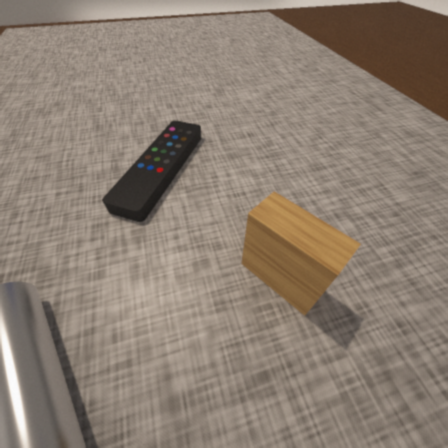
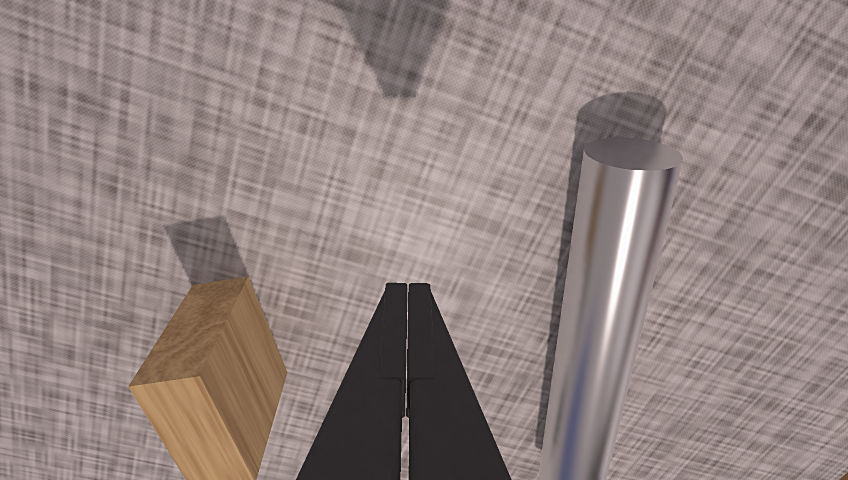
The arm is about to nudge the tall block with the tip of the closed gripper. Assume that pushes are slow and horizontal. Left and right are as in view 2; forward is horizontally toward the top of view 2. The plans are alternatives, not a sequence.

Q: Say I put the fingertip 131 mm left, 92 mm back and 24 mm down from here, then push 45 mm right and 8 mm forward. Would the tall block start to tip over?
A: Yes.

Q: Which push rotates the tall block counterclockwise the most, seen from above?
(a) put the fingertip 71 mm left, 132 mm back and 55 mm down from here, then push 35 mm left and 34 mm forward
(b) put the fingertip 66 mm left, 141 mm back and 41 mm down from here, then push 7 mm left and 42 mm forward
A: (b)
